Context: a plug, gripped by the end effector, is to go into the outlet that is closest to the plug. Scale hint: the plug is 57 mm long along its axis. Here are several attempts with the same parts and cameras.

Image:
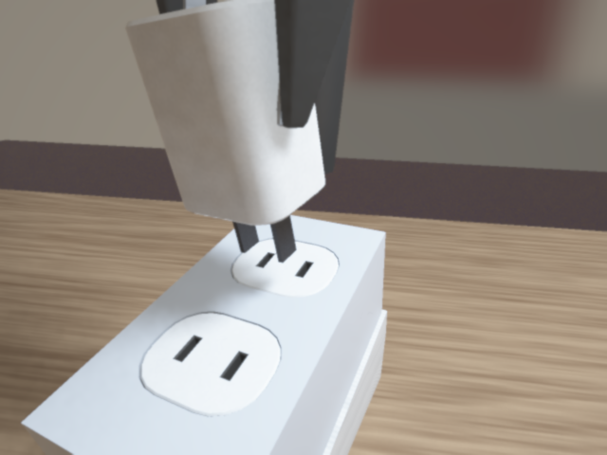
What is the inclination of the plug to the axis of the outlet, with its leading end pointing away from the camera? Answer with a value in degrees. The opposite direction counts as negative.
-3
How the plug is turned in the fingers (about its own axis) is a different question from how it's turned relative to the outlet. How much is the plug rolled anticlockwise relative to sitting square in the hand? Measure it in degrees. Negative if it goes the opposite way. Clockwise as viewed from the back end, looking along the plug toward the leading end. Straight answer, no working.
14
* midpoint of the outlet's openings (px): (284, 264)

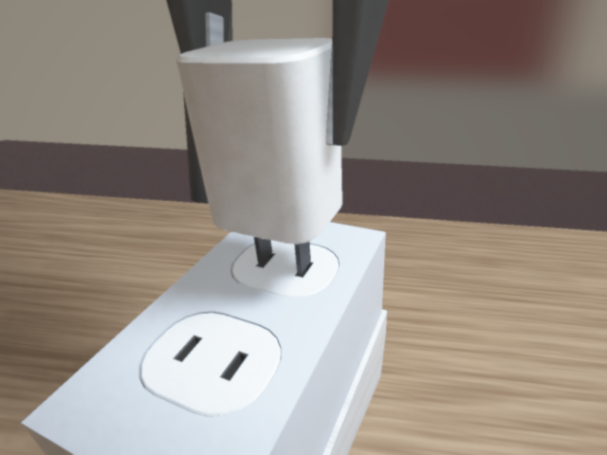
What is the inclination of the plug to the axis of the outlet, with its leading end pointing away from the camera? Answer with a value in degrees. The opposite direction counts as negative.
0
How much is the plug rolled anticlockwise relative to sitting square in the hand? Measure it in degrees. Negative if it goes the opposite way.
0
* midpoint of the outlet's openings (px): (284, 264)

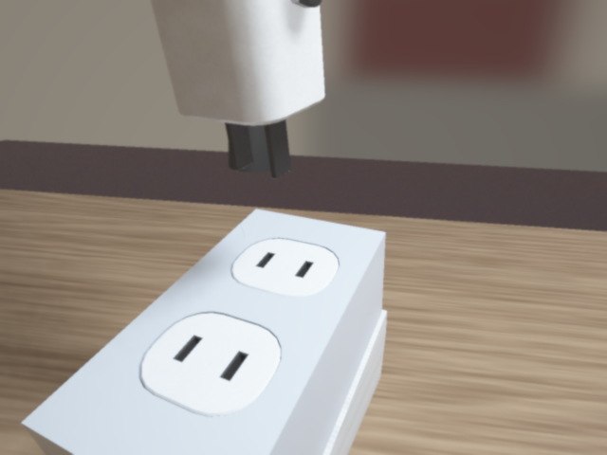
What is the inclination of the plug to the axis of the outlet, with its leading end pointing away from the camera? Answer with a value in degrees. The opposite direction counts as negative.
-1
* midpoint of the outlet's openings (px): (284, 264)

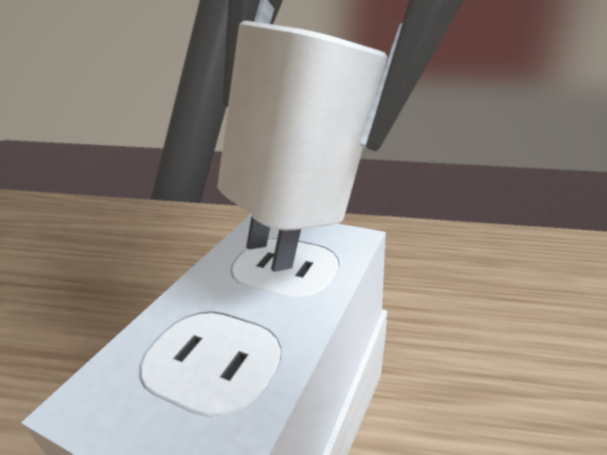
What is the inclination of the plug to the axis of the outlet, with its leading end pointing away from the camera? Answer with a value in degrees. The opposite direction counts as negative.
-7
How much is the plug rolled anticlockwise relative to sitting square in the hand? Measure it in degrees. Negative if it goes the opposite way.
-26
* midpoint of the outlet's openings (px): (284, 264)

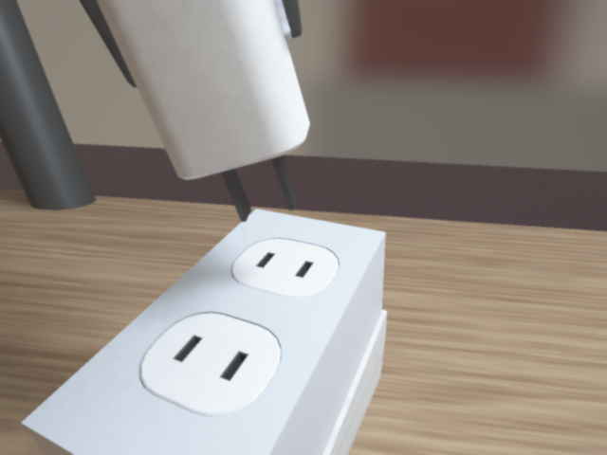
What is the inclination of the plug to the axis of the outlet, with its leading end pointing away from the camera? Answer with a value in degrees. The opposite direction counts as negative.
-7
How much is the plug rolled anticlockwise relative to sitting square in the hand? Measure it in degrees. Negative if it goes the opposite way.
-7
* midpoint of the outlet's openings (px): (284, 264)

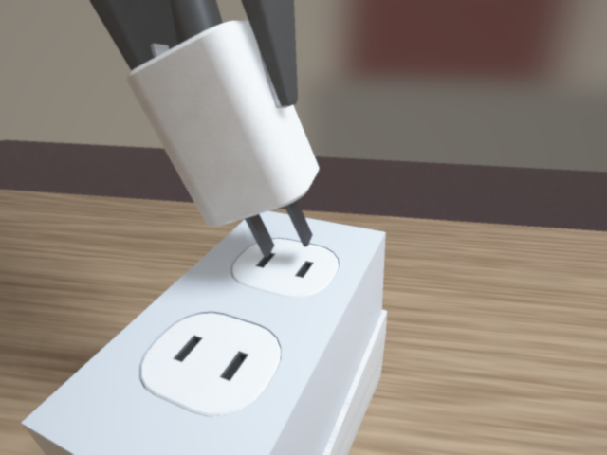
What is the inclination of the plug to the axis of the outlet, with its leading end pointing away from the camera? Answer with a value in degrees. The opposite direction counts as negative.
-11
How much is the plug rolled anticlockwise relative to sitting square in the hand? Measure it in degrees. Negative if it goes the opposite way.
13
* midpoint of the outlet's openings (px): (284, 264)

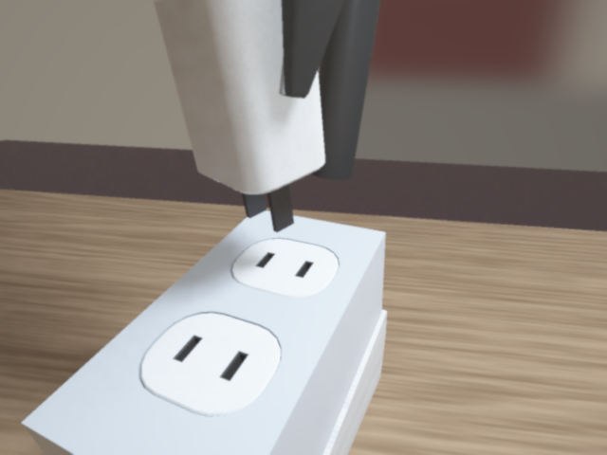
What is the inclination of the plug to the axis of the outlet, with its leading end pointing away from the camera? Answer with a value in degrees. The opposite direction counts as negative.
-1
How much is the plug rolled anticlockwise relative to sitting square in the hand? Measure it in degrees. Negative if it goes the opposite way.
3
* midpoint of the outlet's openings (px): (284, 264)

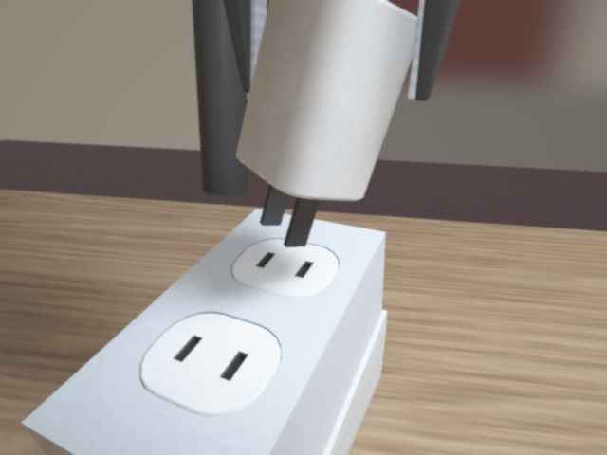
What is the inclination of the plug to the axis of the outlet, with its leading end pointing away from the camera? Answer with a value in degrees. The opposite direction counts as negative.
-8
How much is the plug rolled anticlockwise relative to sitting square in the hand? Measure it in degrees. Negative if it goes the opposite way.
-29
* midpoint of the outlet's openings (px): (284, 264)
